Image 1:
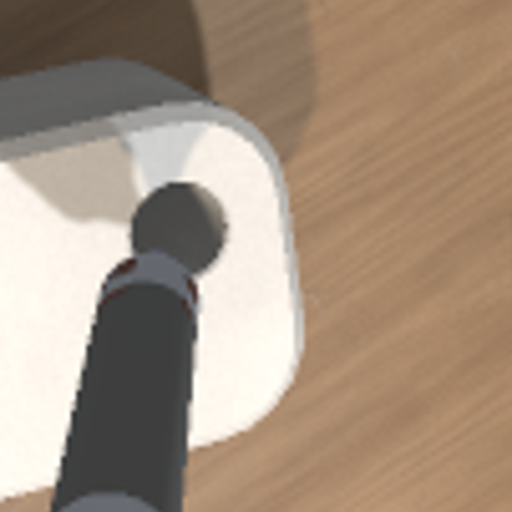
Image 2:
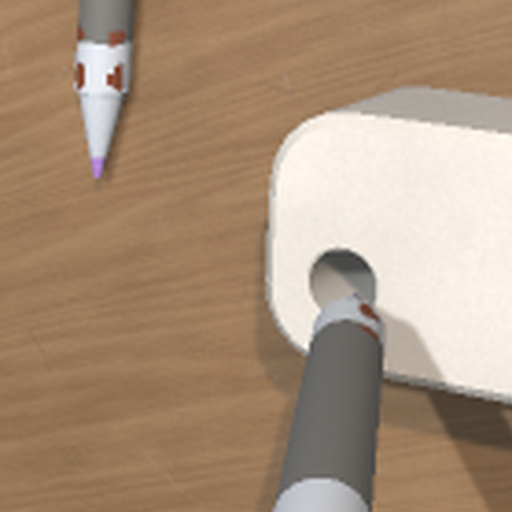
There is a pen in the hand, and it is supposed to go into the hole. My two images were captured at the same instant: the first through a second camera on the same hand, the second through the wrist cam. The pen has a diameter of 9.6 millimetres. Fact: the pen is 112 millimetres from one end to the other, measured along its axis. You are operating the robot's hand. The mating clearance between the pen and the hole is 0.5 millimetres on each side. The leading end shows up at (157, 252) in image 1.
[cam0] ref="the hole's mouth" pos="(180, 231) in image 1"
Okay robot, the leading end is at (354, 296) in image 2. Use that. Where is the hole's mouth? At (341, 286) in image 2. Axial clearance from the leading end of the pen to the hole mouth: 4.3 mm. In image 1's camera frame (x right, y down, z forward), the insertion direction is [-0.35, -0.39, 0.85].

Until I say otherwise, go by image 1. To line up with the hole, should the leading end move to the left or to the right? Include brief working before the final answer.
Leading end at (157, 252), hole at (180, 231)
Gap along the axis ≈ 4.3 mm
Pushed straight in, it lands at (145, 242)
Its miss has a component of 35.5 px to the left
Scale that way ≈ 9.18 px/mm
Offset = 35.5 / 9.18 = 3.9 mm
Final answer: right
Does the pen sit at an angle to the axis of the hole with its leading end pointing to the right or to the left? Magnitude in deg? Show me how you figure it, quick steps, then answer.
Leading end at (157, 252)
50 mm back along its center line: (128, 437)
If it were straight, that would be at (340, 402)
The difference has a component of 202.5 px to the left
At about 11.95 px/mm, that's 202.5 / 11.95 = 16.9 mm
Its rear end leans asin(16.9 / 50) = 20° that way, so its leading end points to the right
Final answer: right, 20°
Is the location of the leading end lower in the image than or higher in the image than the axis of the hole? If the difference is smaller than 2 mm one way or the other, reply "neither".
neither
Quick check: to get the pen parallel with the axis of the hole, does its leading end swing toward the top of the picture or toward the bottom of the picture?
down
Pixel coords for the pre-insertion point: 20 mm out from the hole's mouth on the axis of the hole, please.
(243, 280)
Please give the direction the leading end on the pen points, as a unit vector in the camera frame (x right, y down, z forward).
[-0.01, -0.45, 0.89]
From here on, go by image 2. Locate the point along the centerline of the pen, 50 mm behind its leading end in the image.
(334, 435)
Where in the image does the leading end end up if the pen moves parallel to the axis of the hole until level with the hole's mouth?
(366, 289)
